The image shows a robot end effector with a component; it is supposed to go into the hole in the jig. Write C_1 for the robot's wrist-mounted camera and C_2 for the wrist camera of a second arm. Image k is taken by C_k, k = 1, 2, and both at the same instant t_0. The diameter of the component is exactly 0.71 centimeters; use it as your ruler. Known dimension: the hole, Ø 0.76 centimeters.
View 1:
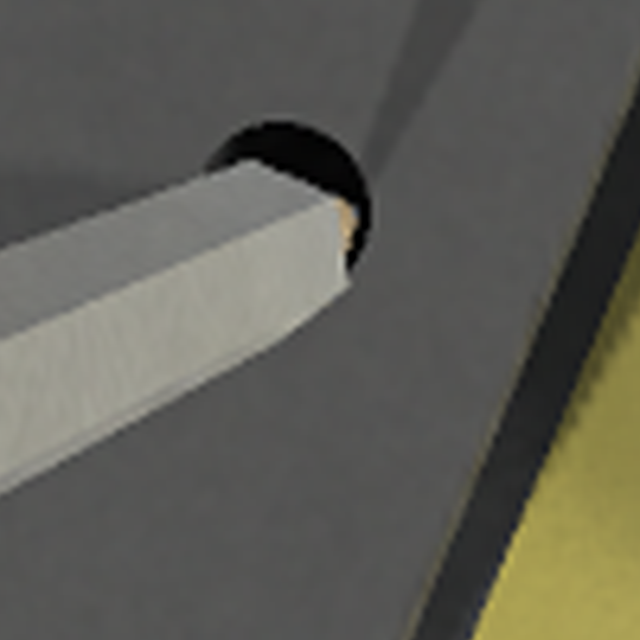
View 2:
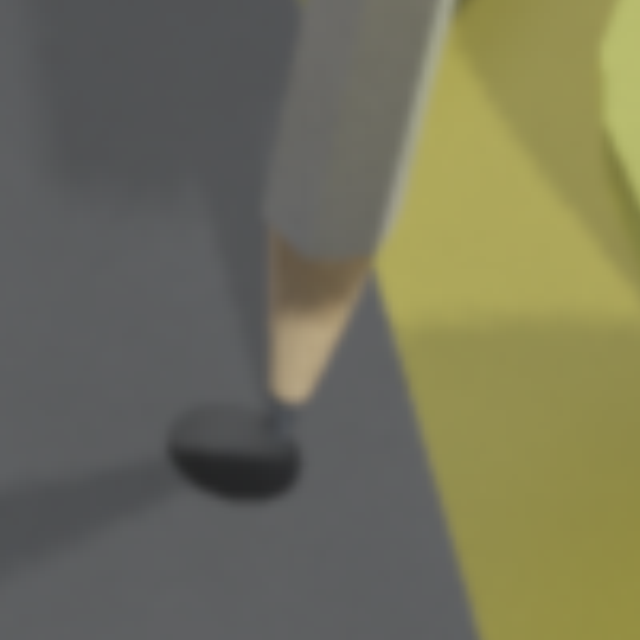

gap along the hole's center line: 0 mm
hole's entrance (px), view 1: (282, 209)
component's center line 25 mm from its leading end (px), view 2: (360, 83)
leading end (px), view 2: (278, 438)
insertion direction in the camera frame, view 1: [0.28, 0.02, 0.96]
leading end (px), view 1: (348, 212)
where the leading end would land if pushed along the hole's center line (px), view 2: (277, 440)
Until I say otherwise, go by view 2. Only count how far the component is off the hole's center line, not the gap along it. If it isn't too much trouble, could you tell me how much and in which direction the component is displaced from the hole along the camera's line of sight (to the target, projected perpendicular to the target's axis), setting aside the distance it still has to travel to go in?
2 mm away from the camera
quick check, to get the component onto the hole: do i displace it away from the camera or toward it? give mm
toward the camera, 2 mm
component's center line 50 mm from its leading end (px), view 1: (35, 354)
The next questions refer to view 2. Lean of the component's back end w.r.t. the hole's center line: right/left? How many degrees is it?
left, 4°
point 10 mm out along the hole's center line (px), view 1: (252, 234)
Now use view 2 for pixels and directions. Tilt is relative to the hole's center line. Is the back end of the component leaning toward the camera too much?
Yes
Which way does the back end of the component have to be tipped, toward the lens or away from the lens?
Away from the lens
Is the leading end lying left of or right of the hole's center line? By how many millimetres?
right, 2 mm
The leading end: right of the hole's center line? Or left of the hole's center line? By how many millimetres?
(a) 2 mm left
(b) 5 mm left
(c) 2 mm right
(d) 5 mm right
c
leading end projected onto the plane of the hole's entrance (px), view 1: (348, 212)
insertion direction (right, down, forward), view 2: [-0.16, 0.64, 0.75]
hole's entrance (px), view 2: (234, 452)
